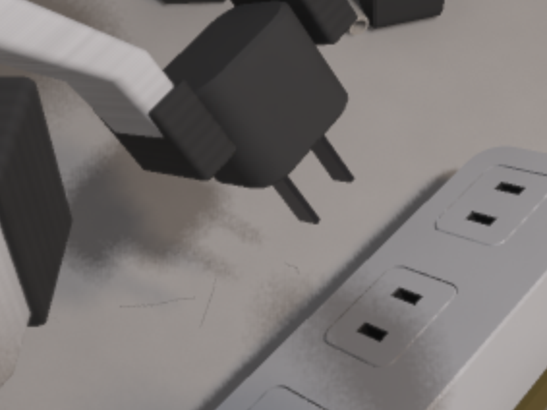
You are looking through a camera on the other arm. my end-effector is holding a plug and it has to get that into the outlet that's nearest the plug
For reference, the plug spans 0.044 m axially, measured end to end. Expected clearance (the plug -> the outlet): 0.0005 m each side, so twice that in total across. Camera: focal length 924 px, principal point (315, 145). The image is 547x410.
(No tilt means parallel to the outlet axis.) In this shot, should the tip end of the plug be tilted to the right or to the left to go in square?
It should be tilted to the left.

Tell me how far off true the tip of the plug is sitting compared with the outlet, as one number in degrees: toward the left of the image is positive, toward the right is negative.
-10.2°

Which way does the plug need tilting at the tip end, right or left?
Left

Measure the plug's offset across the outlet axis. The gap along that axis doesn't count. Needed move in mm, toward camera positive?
4.3 mm

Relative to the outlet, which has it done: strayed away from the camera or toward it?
away

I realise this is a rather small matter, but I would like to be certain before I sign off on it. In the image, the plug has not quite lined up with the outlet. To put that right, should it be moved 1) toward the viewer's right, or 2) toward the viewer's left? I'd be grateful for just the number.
1

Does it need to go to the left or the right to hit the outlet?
right
